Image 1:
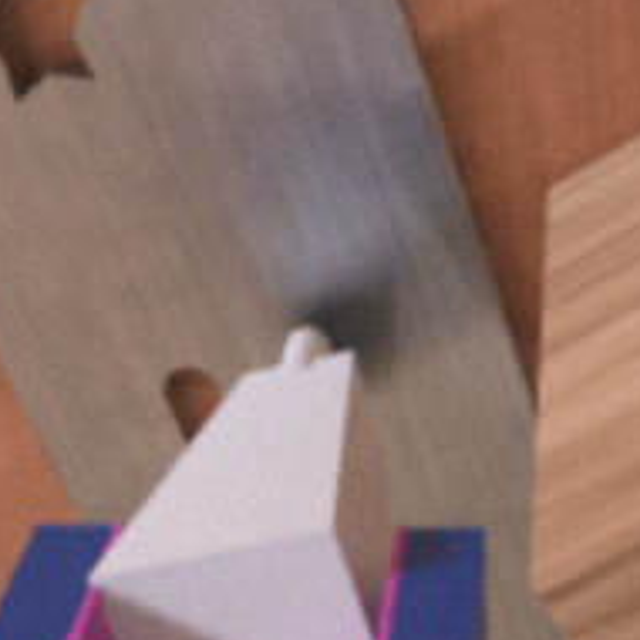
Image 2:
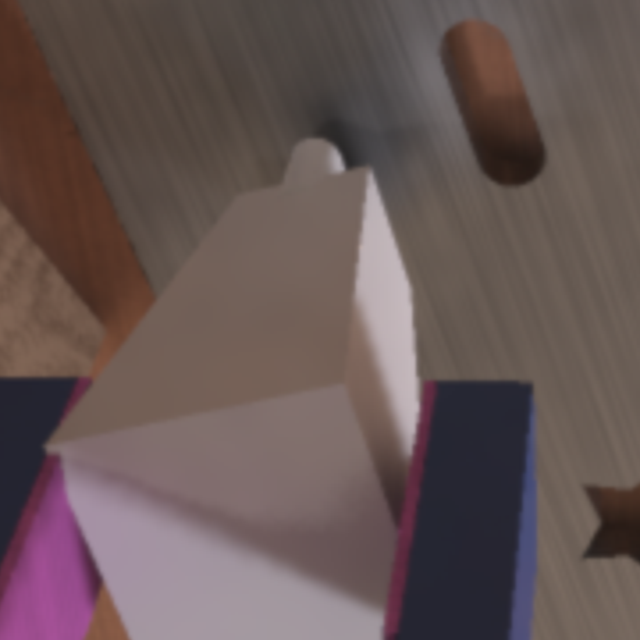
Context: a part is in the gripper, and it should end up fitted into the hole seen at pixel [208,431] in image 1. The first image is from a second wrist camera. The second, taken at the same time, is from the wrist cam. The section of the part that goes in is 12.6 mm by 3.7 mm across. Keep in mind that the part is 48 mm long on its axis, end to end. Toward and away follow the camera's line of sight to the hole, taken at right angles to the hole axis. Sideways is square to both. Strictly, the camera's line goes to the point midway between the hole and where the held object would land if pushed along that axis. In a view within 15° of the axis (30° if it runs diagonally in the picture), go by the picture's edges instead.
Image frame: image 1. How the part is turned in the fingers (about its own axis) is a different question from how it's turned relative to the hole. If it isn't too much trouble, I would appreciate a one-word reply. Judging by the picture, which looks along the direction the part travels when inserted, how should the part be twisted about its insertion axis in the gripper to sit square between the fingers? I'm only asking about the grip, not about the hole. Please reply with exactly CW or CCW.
CW
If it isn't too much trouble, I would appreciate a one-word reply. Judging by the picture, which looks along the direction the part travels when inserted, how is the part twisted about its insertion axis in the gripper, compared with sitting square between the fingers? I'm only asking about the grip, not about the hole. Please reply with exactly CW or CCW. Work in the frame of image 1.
CCW
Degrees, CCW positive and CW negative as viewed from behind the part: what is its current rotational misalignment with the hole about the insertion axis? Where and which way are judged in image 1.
-3°
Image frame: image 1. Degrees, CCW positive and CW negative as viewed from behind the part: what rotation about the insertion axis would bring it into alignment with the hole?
3°
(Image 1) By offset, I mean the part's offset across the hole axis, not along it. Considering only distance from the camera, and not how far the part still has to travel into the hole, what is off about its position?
It is too close to the camera
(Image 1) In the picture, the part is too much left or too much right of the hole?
Too much right
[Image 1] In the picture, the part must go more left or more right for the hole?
More left
